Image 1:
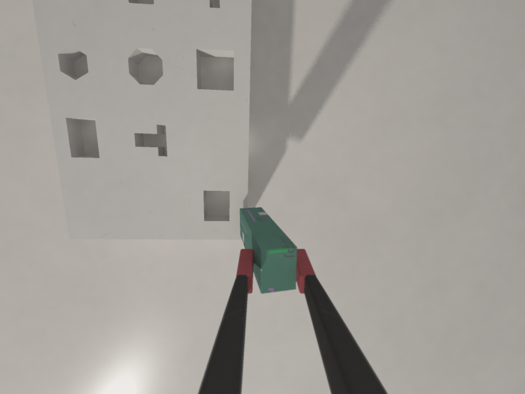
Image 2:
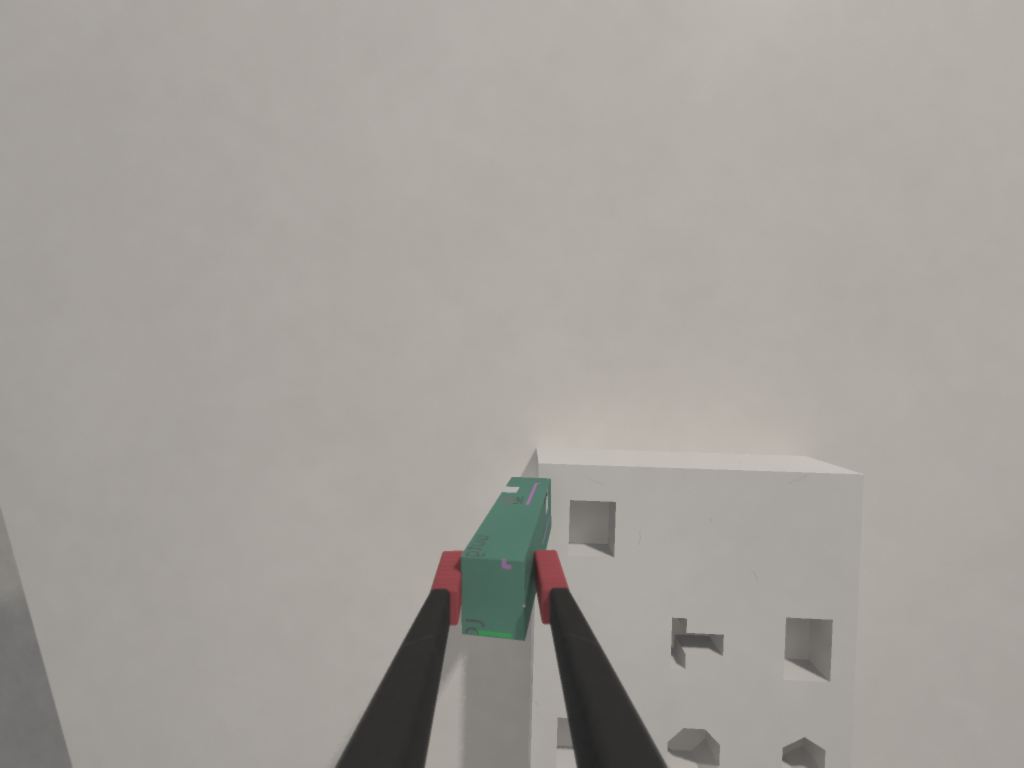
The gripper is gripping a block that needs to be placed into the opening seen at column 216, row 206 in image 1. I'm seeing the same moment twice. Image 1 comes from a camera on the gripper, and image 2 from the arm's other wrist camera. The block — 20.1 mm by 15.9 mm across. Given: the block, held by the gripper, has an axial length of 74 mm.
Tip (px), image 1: (250, 220)
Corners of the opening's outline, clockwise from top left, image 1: (203, 190), (229, 191), (229, 221), (204, 221)
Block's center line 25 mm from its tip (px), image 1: (257, 232)
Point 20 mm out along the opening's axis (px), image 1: (213, 214)
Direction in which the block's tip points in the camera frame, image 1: [-0.20, -0.18, 0.96]
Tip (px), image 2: (531, 502)
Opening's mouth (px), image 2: (592, 528)
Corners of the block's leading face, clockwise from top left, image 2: (511, 476), (551, 478), (551, 527), (512, 525)
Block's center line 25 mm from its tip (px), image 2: (522, 524)
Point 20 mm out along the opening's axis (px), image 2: (600, 548)
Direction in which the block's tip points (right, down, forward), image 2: [0.19, -0.06, 0.98]
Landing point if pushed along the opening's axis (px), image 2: (531, 500)
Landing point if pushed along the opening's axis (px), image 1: (250, 220)
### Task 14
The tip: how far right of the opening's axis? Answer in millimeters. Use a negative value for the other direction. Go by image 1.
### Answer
26.0
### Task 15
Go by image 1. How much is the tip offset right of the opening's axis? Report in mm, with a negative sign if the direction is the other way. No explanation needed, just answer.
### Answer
26.0
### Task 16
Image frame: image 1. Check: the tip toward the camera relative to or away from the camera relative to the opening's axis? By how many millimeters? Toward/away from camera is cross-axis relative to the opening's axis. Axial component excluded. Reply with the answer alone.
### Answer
6.9 mm away
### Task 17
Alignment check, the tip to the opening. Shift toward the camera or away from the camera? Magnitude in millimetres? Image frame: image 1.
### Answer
6.9 mm toward
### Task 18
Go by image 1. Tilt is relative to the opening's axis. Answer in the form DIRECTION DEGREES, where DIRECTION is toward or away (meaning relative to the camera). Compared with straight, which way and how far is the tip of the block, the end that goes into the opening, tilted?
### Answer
away 3
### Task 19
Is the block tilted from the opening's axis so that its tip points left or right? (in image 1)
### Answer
Left
